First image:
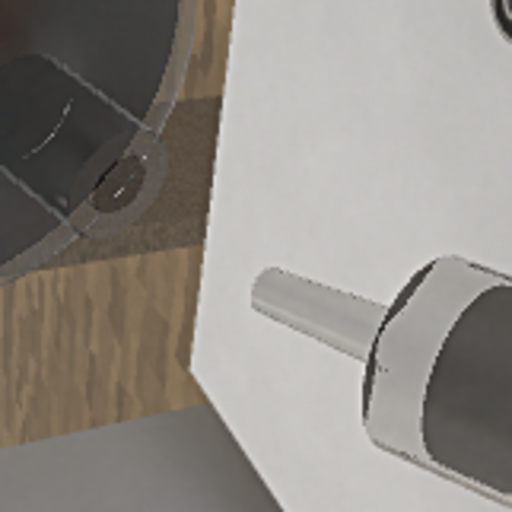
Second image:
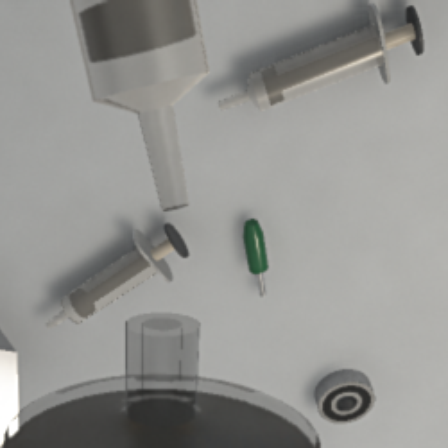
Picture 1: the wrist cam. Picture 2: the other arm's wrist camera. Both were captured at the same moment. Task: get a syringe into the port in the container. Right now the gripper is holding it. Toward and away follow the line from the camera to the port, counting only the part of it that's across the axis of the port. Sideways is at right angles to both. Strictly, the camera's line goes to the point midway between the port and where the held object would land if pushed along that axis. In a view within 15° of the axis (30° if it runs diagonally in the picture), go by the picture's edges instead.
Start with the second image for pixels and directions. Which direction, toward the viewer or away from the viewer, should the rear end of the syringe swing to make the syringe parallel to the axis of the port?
toward
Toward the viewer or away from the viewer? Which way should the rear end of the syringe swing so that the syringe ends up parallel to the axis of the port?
toward
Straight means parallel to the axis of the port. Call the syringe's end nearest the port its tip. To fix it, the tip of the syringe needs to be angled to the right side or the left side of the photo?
It needs to be angled to the left side.
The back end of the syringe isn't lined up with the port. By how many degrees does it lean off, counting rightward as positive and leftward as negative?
-13°
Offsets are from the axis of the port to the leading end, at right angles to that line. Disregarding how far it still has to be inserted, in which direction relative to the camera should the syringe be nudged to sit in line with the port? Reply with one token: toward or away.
toward
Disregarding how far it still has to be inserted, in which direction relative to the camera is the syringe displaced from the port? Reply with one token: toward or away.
away
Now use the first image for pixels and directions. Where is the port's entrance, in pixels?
(119, 185)
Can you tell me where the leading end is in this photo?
(265, 289)
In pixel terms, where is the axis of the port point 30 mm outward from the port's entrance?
(355, 368)
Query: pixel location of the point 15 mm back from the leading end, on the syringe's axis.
(405, 346)
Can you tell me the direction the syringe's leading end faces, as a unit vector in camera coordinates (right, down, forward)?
[-0.80, -0.29, 0.53]
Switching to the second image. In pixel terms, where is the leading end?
(175, 207)
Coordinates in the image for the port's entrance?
(162, 323)
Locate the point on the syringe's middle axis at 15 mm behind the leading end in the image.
(153, 101)
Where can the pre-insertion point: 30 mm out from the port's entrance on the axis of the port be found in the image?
(166, 115)
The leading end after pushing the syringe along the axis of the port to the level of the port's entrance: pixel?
(172, 318)
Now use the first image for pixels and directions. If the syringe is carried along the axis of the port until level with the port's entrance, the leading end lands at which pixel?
(139, 192)
